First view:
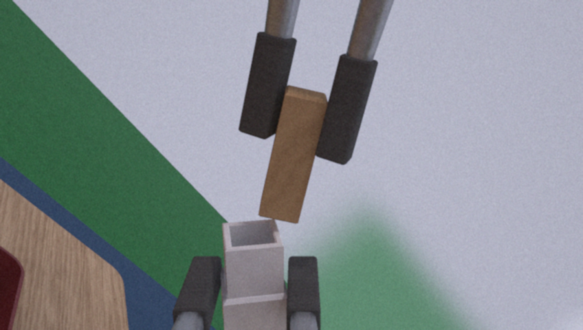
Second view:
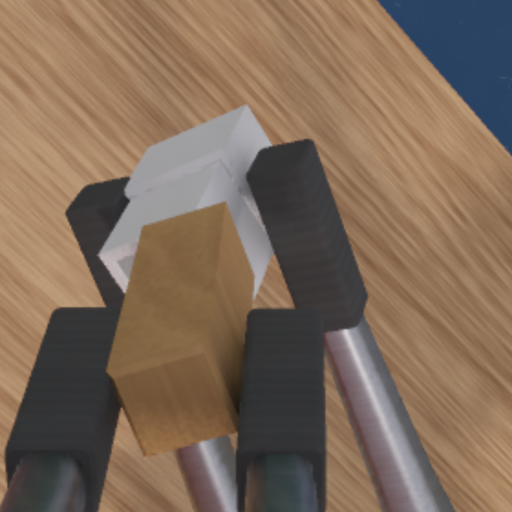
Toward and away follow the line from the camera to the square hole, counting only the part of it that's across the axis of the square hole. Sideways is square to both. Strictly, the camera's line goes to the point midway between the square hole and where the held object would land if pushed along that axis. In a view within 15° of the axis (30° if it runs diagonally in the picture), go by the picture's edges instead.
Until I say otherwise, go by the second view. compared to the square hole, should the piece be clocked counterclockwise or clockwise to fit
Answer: counterclockwise

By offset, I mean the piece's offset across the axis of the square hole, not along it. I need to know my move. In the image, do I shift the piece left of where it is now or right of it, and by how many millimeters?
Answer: Left of it, 1.2 mm

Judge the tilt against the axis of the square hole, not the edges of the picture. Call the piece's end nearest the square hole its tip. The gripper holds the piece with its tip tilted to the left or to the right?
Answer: The tip is tilted to the left.

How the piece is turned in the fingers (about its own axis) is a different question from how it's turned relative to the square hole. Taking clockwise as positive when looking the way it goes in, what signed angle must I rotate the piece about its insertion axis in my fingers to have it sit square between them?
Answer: 18.4°

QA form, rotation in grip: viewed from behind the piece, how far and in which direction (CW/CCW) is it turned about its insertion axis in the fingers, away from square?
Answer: 18.4° CCW

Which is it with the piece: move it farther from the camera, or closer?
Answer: Move it farther from the camera, 10.4 mm.

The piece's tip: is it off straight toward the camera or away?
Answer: Away, by 10.1°.
